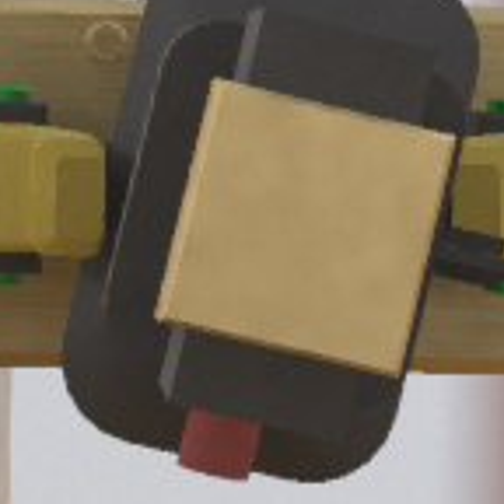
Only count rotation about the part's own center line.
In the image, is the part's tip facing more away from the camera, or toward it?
Toward
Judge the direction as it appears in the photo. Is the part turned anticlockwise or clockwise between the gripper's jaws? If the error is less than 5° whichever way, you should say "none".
Clockwise
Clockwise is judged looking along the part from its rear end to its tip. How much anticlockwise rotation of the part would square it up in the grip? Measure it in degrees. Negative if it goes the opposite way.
-12
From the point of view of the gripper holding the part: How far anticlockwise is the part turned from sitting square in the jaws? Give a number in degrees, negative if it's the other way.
12
